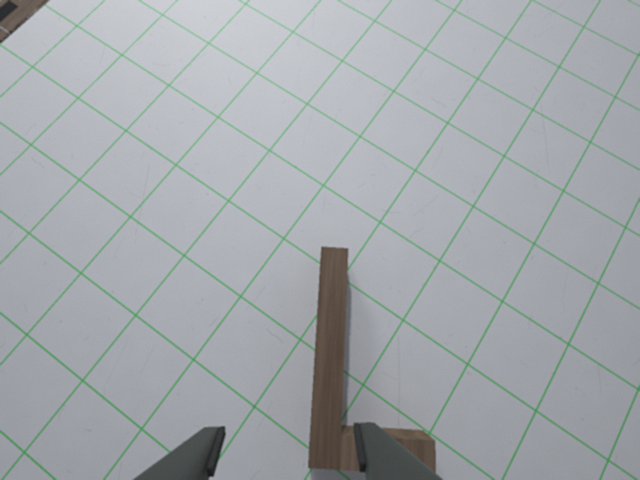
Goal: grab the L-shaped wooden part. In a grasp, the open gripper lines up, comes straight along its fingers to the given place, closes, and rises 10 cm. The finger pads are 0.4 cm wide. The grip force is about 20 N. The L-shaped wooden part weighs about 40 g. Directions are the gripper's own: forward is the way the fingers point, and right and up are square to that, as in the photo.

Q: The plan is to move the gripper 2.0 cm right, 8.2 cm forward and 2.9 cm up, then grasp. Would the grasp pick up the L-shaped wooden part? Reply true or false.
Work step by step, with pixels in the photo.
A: Open fingertips: (286, 284) and (371, 282)
Their height above the table: 2.2 cm
Way in: clear.
The fingers overlap it by 0.3 cm from their tips.
Width at the pads: 1.6 cm
Once gripped, the pads press on it head-on.
Weight: about 40 g
Center of mass: (344, 377)
The pads can hold that.
Answer: true
